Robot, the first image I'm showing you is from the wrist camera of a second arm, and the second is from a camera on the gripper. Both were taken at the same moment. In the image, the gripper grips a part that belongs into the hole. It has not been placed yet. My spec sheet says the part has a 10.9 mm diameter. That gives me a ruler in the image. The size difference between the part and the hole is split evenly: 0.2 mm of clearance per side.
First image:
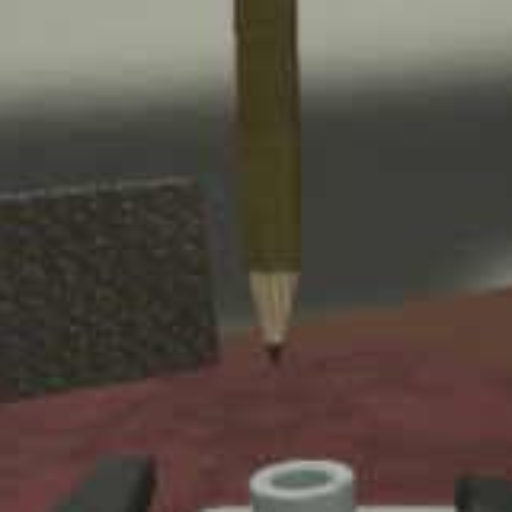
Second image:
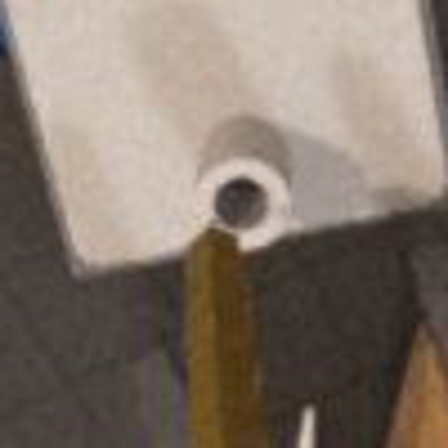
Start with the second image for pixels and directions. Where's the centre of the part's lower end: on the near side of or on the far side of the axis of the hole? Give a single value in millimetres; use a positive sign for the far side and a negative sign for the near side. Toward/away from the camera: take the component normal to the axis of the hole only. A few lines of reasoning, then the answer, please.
The second image: leading end at [212, 222], hole at [241, 205]
The first image: leading end at [275, 364], hole at [301, 477]
Let g be the gap along the axis, d the offset away from the second image's camera, and s the offset to the right in the second image
s ≈ -5.3 mm
In the second image it looks 3.5 mm out along the axis: 0.33 g + 0.94 d + 0.03 s = 3.5
In the first image it looks 21.0 mm out along the axis: 0.94 g - 0.31 d - 0.17 s = 21.0
Solving: g = 20.3 mm, d = -3.2 mm
Final answer: -3.2

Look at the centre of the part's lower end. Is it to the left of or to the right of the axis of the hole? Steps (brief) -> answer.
Leading end at [212, 222], hole at [241, 205]
Gap along the axis ≈ 20.4 mm
Pushed straight in, it lands at [216, 187]
Its miss has a component of 26.7 px left
Scale that way ≈ 5.07 px/mm
Offset = 26.7 / 5.07 = 5.3 mm
Final answer: left

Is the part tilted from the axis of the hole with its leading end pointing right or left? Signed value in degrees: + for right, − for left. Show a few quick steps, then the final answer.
Leading end at [212, 222]
50 mm back along its center line: [220, 328]
If it were straight, that would be at [200, 334]
The difference has a component of 19.3 px right
At about 6.54 px/mm, that's 19.3 / 6.54 = 3.0 mm
Its rear end leans asin(3.0 / 50) = 3° that way, so its leading end points left
Final answer: -3
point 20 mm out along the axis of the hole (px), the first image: [292, 372]
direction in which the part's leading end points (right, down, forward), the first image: [0.01, 0.93, 0.36]
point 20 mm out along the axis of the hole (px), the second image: [239, 240]
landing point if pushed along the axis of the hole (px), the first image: [284, 468]

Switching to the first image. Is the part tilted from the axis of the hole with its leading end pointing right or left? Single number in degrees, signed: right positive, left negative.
-4

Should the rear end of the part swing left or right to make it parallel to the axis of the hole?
left
